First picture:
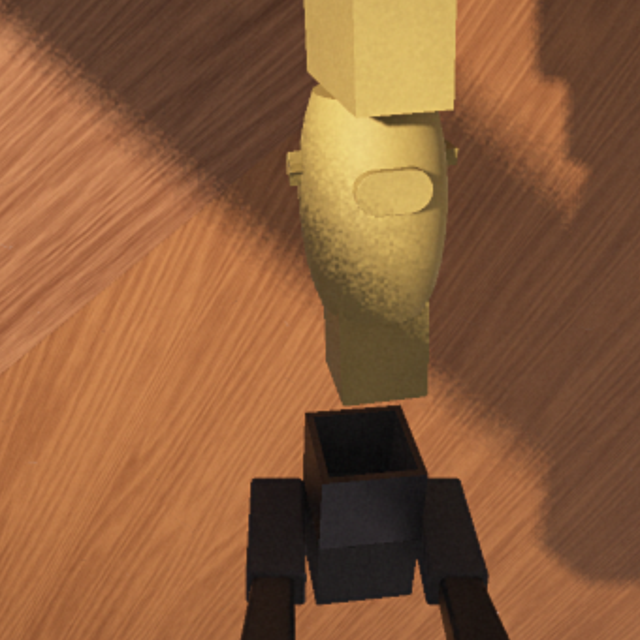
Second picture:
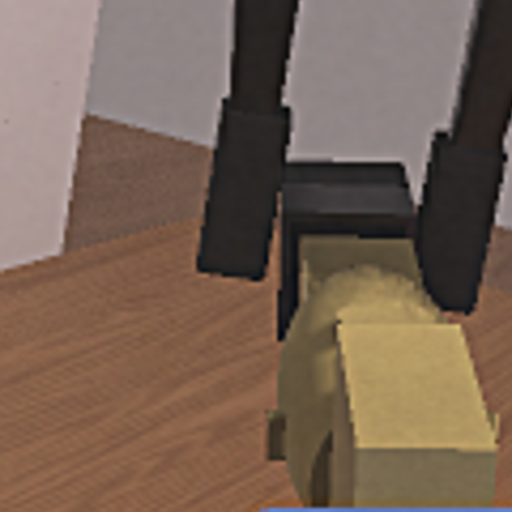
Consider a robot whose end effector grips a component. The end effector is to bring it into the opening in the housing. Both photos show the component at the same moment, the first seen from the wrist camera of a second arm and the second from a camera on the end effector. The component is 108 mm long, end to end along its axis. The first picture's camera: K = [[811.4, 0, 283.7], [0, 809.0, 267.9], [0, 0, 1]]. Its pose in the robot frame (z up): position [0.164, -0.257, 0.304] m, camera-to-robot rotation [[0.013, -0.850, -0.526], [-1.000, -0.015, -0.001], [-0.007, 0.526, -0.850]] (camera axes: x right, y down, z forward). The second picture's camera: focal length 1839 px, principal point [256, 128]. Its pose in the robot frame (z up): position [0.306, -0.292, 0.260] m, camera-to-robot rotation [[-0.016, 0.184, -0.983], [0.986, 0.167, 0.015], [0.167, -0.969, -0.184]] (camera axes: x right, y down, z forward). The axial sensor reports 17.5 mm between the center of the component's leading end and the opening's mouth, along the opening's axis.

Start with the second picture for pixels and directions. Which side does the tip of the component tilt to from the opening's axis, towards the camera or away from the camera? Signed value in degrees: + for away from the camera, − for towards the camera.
-9
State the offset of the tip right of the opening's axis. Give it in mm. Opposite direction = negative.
+1
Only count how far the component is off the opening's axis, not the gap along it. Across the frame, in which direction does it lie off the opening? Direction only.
right
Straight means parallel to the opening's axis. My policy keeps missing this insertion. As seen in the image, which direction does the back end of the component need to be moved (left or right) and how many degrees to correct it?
Left, 2 degrees
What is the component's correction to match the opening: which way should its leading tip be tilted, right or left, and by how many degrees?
Right, 2 degrees
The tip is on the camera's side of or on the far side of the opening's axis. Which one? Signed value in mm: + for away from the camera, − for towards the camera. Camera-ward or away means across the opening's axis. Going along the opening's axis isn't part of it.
-4
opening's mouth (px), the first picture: [363, 442]
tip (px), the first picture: [375, 380]
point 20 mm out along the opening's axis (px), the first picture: [371, 353]
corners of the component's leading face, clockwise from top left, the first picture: [328, 366], [403, 357], [425, 396], [343, 406]
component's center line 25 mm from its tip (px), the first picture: [372, 240]
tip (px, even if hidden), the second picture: [353, 285]
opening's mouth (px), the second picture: [346, 278]
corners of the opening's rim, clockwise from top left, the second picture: [290, 221], [406, 224], [401, 335], [287, 332]
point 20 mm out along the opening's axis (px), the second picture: [351, 323]
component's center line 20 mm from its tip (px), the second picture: [366, 357]
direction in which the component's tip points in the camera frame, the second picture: [-0.03, -0.34, 0.94]
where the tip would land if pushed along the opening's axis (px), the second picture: [349, 248]
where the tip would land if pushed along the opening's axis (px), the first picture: [368, 458]
